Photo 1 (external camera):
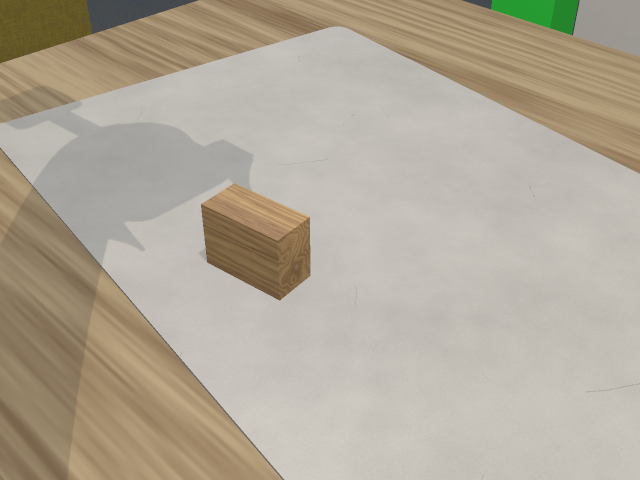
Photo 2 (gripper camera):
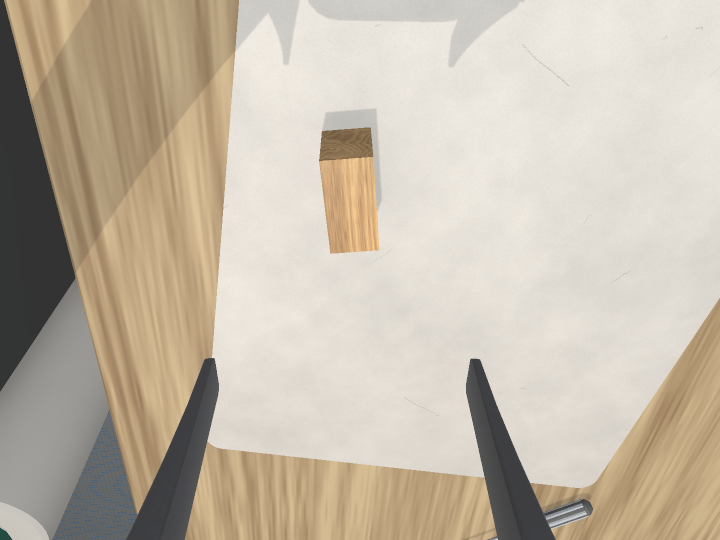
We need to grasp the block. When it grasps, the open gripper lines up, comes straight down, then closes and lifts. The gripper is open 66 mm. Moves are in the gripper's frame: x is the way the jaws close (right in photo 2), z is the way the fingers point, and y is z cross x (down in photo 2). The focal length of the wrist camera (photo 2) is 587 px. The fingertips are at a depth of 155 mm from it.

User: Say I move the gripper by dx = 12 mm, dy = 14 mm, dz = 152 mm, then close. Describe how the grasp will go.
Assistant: It's held firmly, and lifts cleanly.
